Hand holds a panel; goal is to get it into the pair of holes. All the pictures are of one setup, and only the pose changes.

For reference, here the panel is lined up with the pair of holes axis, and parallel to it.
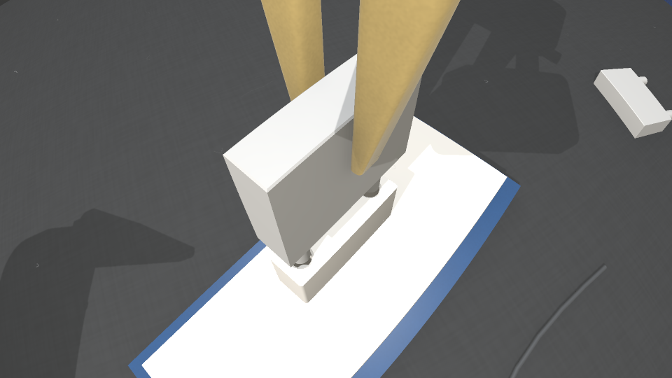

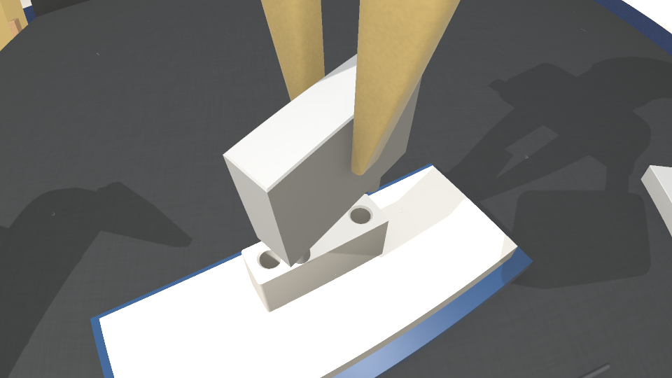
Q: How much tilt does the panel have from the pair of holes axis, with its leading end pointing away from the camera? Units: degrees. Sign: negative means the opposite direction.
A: 11

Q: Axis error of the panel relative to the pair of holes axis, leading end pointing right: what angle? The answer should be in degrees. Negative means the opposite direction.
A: 1

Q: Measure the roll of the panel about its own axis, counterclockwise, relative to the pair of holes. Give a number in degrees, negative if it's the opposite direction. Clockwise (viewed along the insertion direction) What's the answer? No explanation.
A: 17

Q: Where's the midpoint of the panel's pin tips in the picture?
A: (336, 218)

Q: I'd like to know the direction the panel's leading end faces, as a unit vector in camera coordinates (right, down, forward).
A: [0.01, 0.53, 0.85]

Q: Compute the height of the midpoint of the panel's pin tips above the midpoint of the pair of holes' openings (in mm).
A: 3.2

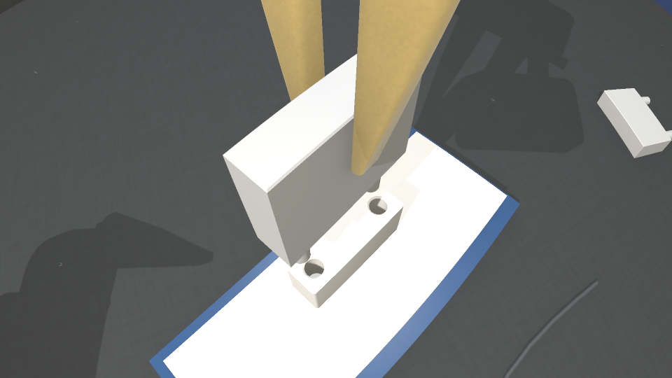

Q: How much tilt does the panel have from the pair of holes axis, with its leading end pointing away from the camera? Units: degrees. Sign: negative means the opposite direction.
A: 0

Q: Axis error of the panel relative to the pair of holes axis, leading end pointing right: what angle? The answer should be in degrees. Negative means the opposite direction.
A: 0

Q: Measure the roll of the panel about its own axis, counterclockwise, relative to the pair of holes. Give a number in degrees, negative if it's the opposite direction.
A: 2

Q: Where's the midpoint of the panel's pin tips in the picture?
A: (336, 218)

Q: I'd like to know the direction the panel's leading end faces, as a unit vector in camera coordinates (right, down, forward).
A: [0.01, 0.53, 0.85]

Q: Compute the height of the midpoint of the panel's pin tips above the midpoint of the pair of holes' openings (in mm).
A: 14.8

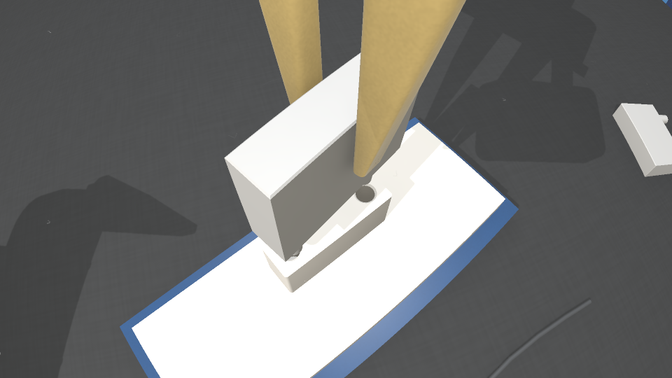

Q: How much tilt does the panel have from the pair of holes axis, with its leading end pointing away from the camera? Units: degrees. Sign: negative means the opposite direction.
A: 2

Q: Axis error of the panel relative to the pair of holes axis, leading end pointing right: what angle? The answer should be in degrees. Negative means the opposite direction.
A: -2

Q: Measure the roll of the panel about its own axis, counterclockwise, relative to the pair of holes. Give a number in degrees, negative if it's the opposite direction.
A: 8

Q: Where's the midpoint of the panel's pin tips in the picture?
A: (329, 210)

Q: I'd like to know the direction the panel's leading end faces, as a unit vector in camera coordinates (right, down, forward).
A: [-0.05, 0.47, 0.88]

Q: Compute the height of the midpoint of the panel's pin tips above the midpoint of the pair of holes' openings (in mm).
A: 7.4

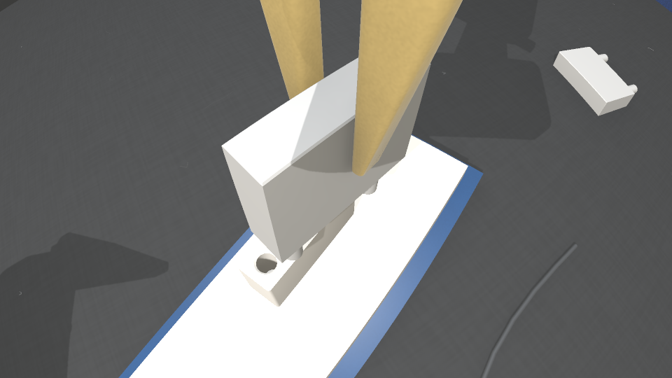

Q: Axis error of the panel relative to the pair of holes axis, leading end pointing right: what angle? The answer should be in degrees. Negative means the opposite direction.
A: -2

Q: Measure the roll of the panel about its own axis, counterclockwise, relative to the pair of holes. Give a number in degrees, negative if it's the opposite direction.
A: -9

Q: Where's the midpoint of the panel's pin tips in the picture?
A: (331, 218)

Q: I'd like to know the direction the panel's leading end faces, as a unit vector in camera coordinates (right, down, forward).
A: [-0.03, 0.53, 0.85]

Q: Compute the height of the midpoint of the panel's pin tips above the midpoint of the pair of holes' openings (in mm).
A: 4.4

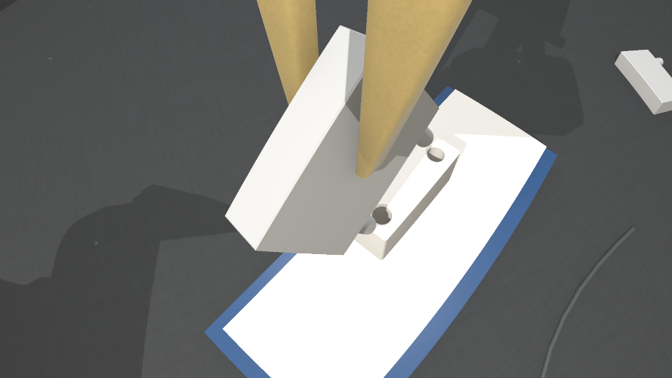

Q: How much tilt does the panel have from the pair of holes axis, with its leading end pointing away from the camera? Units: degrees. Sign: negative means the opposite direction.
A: 25

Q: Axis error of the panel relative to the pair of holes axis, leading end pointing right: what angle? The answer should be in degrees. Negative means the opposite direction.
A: 23

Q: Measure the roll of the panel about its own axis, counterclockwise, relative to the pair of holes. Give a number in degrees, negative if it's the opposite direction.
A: -2

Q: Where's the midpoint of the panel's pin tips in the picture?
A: (396, 182)

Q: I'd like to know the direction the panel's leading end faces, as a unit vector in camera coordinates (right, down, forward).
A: [0.52, 0.17, 0.84]

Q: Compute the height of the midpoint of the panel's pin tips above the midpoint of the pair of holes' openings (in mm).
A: 12.2

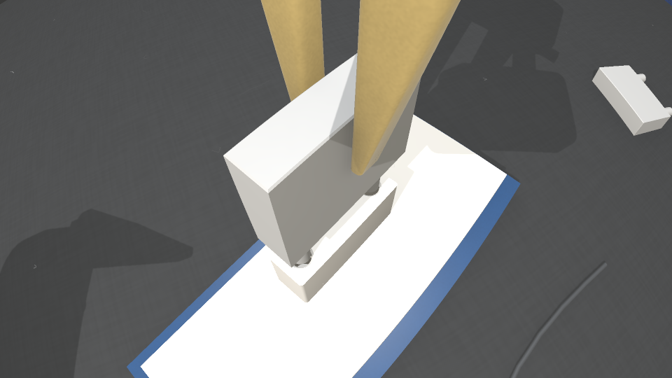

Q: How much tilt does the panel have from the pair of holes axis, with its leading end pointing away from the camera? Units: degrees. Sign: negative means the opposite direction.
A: 0

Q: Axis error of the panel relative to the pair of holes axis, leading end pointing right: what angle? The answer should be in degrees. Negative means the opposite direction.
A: 0

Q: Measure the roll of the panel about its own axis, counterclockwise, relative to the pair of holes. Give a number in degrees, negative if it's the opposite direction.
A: 0

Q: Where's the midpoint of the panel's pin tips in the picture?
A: (336, 218)

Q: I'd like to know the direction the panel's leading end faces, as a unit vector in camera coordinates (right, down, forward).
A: [0.01, 0.53, 0.85]

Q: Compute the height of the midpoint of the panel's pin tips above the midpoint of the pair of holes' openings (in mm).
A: 0.2

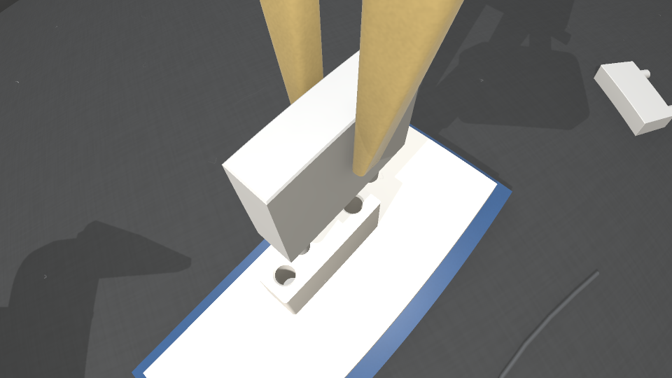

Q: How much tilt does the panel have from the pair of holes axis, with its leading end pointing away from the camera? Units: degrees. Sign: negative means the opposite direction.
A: 3

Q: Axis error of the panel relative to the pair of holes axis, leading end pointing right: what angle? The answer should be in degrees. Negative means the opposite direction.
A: -2

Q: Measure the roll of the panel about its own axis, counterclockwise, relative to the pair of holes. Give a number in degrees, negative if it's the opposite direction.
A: 0

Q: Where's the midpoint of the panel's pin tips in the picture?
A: (336, 209)

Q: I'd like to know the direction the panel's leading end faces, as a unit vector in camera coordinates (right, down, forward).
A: [0.01, 0.46, 0.89]

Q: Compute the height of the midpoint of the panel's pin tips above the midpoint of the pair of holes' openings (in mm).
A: 6.8
